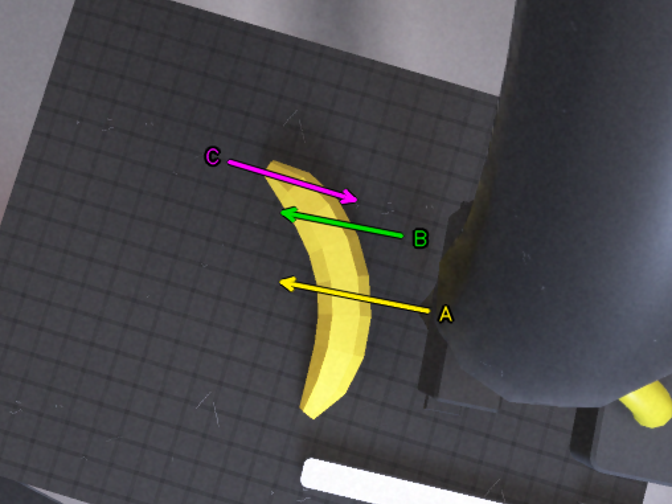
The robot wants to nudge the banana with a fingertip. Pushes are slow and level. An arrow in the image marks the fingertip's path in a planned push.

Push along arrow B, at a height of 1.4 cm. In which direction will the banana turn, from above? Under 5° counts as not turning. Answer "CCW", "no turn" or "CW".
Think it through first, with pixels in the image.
The push goes from (401, 235) to (283, 212).
In the image, it goes mostly left.
The center of mass is at (329, 281).
The push's line passes above the center of mass.
Pushing left, above the center of mass, turns it counterclockwise.
Answer: CCW
